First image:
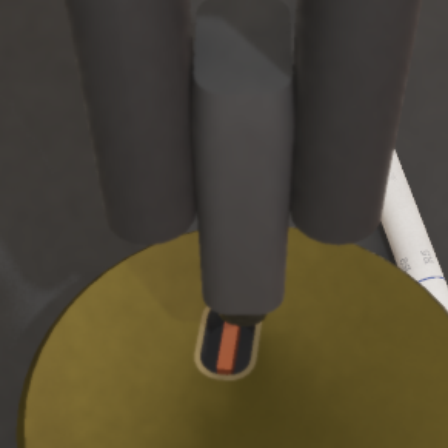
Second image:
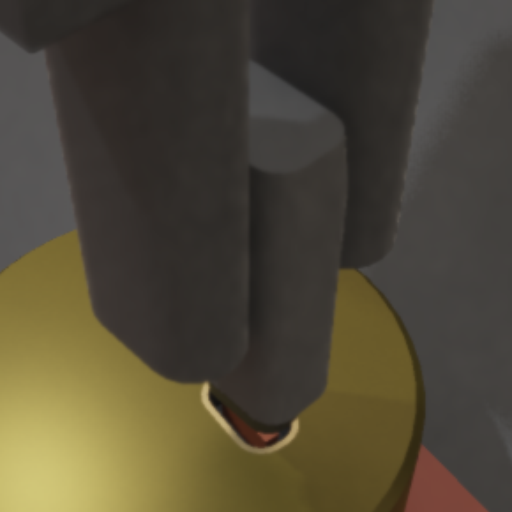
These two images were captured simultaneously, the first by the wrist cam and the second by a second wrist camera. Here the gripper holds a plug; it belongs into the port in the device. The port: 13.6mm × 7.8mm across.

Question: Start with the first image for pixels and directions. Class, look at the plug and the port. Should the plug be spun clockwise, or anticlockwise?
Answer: clockwise
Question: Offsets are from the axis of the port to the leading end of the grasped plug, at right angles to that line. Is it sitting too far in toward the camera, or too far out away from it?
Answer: Too far out away from it
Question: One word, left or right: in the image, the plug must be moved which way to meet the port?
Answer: left
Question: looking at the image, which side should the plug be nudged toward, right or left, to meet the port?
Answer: left
